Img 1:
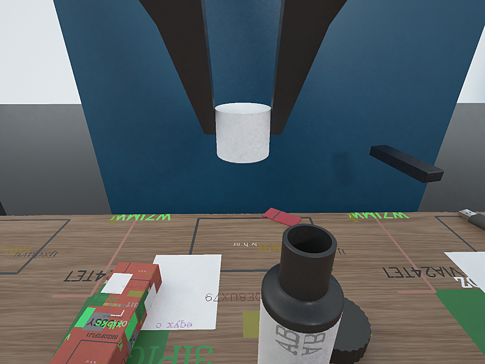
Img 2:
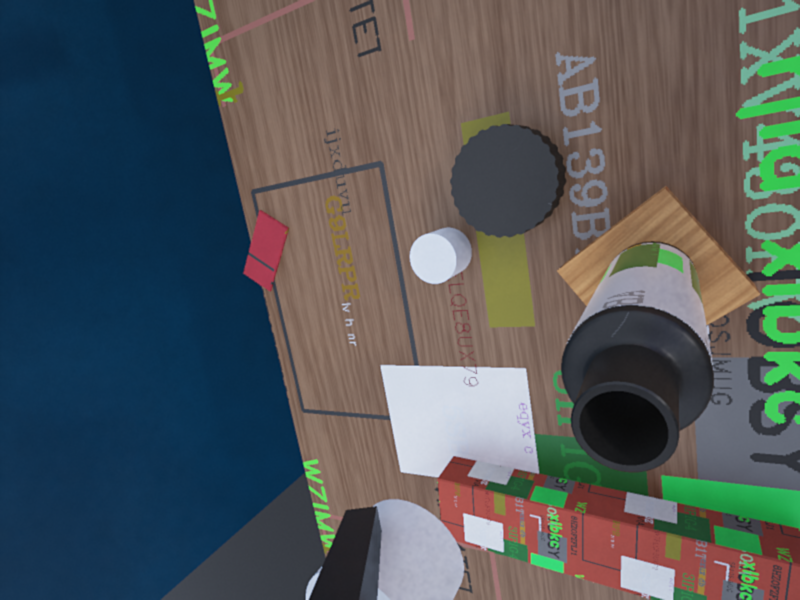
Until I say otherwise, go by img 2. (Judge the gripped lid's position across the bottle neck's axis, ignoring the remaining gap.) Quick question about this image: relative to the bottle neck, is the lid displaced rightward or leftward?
It's displaced leftward.
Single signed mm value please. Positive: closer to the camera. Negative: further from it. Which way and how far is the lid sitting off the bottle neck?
-32.5
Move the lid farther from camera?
No
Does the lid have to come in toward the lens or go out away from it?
in
